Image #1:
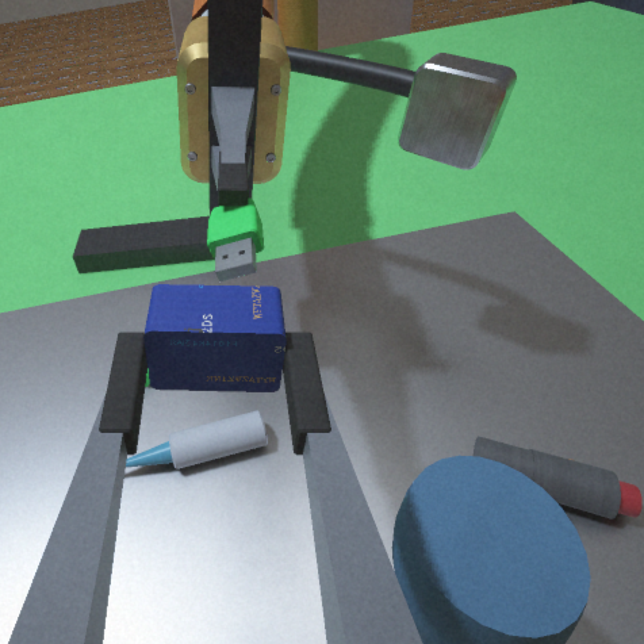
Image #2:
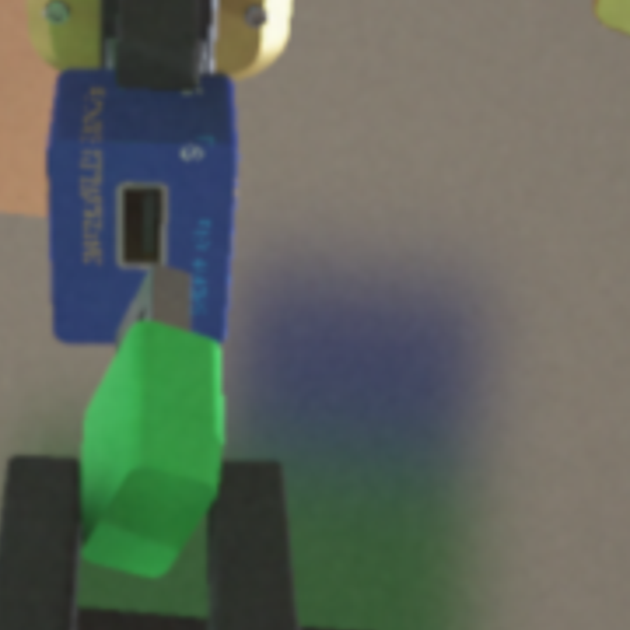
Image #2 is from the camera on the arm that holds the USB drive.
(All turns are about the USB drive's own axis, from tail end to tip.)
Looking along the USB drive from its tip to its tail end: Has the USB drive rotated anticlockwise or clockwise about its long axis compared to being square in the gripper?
Anticlockwise

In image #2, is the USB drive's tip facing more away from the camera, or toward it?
Away
